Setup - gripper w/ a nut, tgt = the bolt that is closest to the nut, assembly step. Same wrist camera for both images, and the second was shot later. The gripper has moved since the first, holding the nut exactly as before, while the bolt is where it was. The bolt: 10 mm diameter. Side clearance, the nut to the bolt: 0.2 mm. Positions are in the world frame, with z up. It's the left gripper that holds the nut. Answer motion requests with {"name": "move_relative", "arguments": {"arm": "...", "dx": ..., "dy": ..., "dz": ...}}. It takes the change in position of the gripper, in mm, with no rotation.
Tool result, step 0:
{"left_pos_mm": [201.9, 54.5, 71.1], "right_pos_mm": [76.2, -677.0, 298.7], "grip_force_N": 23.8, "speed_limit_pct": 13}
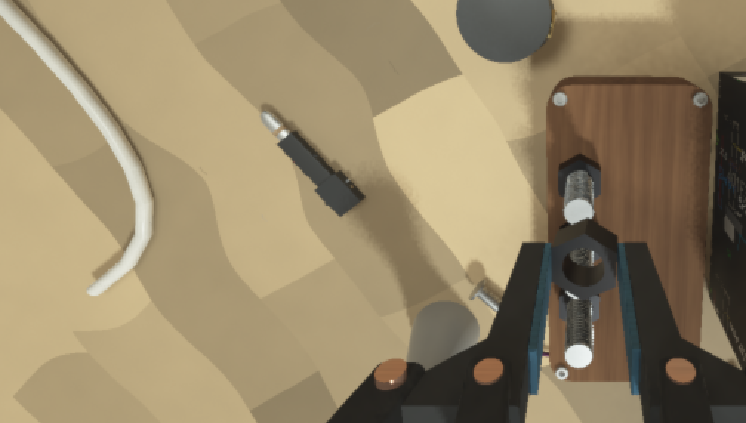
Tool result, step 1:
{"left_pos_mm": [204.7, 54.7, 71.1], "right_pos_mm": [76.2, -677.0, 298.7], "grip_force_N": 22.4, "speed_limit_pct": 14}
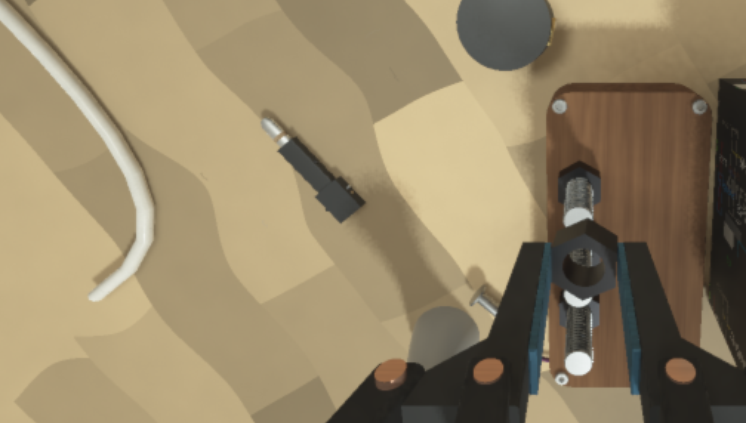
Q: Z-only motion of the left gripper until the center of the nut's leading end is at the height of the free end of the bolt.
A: {"name": "move_relative", "arguments": {"arm": "left", "dx": 0.0, "dy": 0.0, "dz": -25.4}}
